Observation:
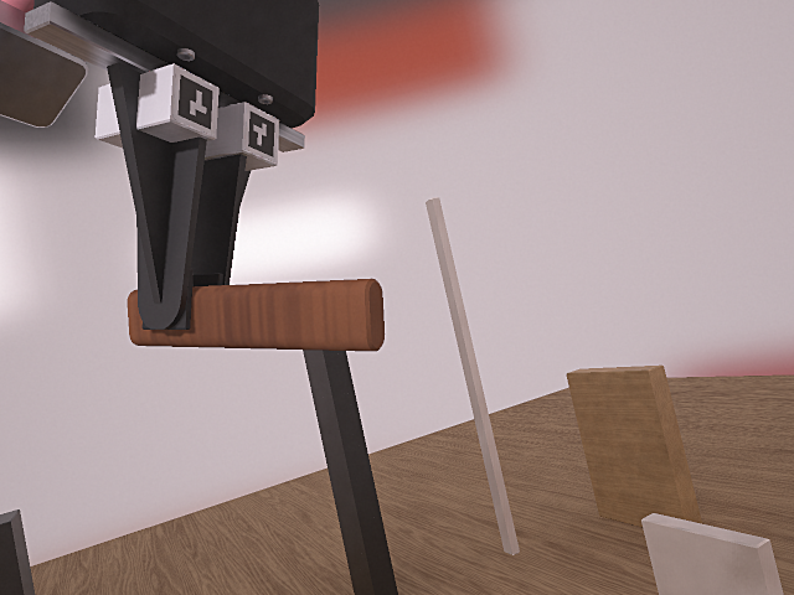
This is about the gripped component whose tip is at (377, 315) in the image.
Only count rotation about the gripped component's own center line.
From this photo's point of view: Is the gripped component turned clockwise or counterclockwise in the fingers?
Counterclockwise
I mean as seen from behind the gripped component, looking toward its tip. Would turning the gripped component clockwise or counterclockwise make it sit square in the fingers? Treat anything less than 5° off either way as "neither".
Counterclockwise
